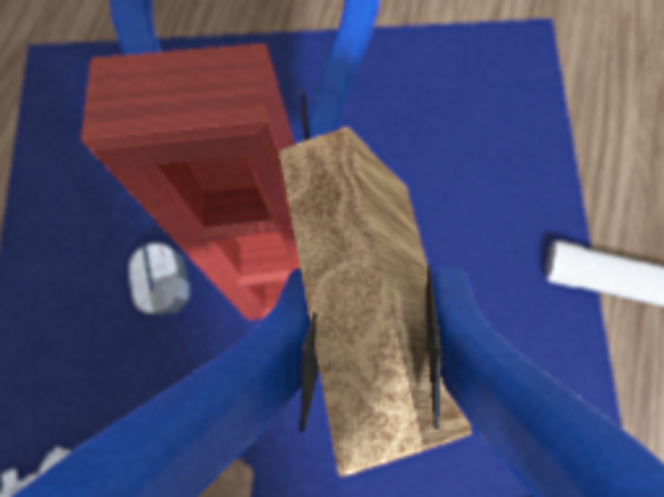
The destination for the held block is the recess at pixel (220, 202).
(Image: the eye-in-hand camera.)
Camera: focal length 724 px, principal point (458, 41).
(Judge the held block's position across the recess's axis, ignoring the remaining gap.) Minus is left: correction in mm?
-27 mm
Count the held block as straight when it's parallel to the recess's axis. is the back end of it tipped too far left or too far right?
right
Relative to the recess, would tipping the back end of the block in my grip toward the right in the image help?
No
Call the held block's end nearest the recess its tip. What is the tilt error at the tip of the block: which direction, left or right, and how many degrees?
Left, 7.9°
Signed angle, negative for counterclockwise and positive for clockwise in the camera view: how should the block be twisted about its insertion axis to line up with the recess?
15.9°
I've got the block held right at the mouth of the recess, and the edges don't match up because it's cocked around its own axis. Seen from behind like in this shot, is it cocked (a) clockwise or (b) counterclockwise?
b
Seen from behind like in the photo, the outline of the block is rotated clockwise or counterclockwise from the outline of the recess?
counterclockwise
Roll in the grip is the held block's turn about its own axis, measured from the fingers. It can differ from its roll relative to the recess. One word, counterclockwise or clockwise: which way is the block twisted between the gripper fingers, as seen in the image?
counterclockwise
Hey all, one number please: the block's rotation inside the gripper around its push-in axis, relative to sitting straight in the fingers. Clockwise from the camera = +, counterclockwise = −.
-15.8°
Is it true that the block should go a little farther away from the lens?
Yes
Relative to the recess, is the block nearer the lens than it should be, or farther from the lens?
Nearer
